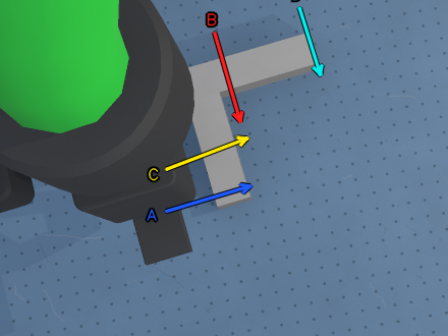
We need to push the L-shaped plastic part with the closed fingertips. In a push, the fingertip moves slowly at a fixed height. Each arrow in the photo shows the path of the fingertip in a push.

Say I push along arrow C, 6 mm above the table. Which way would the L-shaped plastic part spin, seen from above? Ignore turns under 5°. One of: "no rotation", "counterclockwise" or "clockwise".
counterclockwise

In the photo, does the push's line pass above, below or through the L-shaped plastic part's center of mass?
Below it

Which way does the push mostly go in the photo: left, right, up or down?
right

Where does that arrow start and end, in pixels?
From [166, 169] to [246, 138]
